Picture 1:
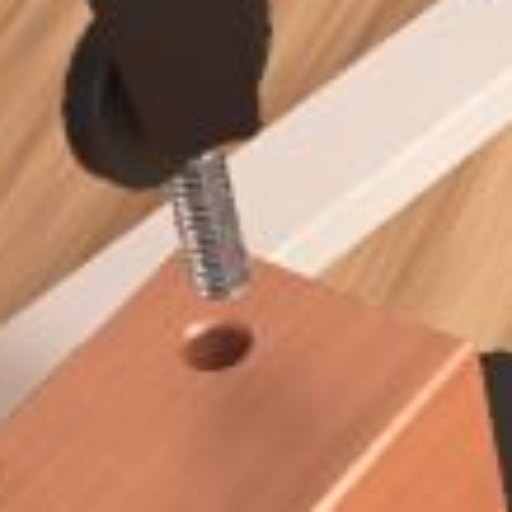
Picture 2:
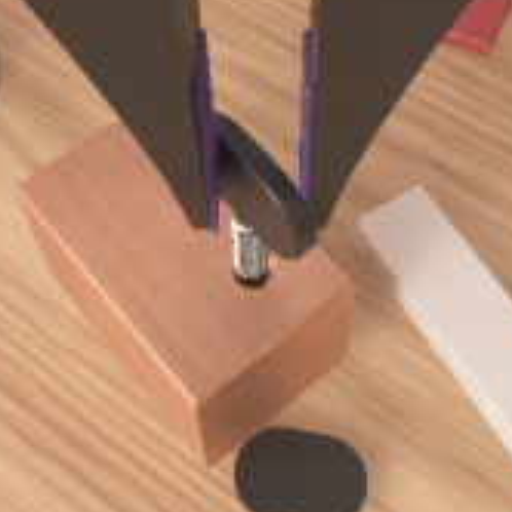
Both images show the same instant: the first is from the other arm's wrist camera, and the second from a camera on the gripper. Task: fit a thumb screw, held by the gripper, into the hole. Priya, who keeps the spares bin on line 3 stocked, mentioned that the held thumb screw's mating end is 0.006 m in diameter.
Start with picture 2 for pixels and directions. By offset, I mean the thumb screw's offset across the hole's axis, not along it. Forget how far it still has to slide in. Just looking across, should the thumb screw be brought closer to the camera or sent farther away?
farther away

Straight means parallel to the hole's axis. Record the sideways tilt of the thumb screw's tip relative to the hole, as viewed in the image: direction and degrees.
Left, 2°

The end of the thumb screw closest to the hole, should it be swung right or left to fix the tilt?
It should be swung right.

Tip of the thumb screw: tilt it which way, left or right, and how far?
2° to the right

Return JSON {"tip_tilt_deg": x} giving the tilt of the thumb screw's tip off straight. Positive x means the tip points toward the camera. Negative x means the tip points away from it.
{"tip_tilt_deg": -2}

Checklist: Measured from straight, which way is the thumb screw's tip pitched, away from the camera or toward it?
The tip is pitched 2° away from the camera.

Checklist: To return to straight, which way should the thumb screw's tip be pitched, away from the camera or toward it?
The tip should be pitched 2° toward the camera.
